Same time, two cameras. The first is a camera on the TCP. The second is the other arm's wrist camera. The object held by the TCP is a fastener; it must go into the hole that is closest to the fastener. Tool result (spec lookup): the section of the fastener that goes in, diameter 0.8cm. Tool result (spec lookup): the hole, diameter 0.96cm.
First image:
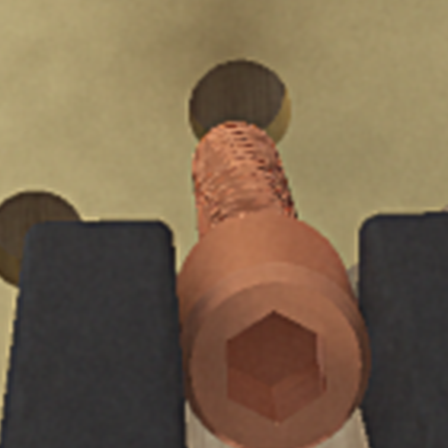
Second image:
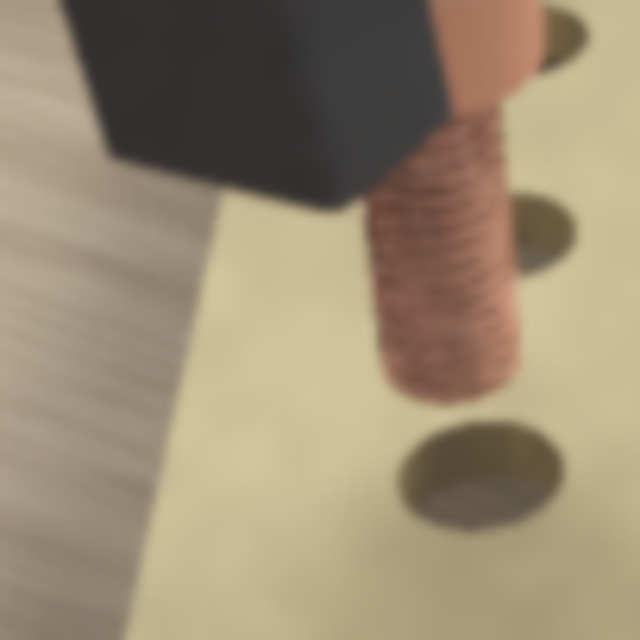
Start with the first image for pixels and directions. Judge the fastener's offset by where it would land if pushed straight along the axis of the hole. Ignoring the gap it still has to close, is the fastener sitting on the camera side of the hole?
No
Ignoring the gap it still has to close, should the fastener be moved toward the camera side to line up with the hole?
Yes
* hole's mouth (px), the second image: (480, 474)
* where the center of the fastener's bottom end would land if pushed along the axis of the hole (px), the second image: (464, 454)
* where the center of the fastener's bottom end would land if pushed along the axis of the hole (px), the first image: (229, 130)
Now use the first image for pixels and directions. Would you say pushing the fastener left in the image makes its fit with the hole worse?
Yes
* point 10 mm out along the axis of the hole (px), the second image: (462, 336)
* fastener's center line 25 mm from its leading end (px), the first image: (270, 338)
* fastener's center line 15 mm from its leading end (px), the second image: (429, 144)
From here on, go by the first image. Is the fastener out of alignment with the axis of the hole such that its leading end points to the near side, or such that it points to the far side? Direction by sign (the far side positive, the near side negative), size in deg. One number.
2
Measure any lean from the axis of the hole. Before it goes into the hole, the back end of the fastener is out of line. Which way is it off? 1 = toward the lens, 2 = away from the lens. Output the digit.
1
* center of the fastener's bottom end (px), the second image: (451, 363)
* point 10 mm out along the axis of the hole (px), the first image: (251, 163)
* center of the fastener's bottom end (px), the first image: (236, 165)
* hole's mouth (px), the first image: (239, 110)
